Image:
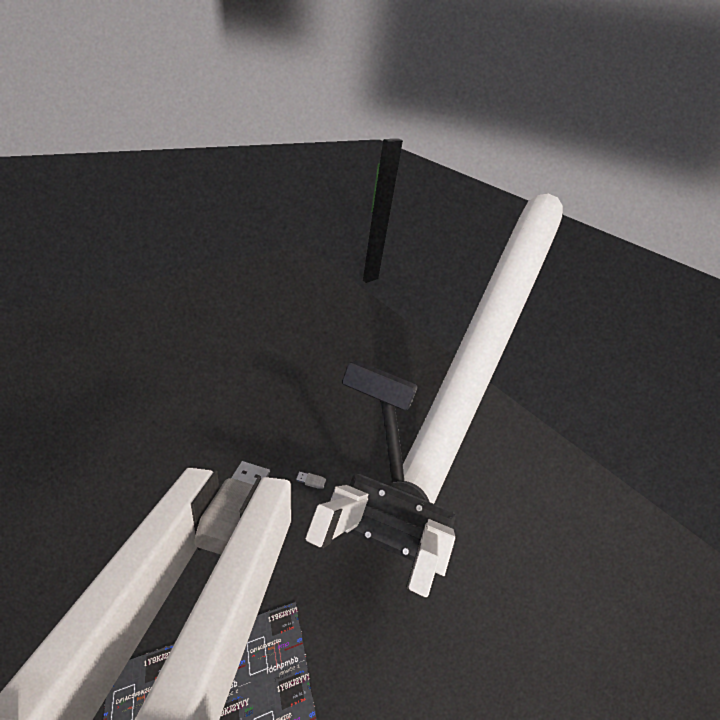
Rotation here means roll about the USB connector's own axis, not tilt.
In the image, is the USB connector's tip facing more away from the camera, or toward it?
Away
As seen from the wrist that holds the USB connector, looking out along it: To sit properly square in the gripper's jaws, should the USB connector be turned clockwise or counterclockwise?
Counterclockwise
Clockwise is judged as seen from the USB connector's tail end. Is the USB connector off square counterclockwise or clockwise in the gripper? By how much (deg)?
Clockwise, 13°
